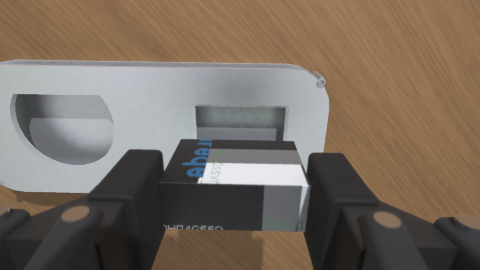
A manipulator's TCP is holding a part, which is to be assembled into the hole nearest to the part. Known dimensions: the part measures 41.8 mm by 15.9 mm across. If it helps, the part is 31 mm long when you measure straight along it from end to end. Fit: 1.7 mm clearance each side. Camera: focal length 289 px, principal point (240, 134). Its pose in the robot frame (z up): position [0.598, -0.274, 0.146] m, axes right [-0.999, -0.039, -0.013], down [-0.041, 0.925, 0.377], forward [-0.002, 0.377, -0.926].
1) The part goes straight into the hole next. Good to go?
Yes. It's lined up and straight, so push it straight in.

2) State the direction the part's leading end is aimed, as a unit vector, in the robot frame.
[0.00, 0.00, -1.00]

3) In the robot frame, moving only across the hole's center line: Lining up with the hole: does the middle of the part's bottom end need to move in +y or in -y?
+y

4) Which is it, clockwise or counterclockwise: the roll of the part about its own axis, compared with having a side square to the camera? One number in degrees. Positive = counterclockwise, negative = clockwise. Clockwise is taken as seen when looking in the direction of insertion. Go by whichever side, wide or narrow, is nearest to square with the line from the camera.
+2

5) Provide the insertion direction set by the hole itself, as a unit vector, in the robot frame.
[0.00, 0.00, -1.00]

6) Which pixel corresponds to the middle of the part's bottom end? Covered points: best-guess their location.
(237, 159)

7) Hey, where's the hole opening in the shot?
(240, 126)

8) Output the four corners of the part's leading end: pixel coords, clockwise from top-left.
(181, 139), (293, 141), (290, 178), (184, 176)

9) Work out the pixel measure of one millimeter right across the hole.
2.0

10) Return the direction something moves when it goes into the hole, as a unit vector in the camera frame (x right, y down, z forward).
[0.01, -0.38, 0.93]

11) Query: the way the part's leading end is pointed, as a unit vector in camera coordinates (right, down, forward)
[0.02, -0.38, 0.92]

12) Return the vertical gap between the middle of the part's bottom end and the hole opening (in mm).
38.1 mm

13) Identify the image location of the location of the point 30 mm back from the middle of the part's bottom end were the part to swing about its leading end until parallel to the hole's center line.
(235, 206)

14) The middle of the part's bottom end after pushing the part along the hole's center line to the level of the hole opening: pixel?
(239, 124)
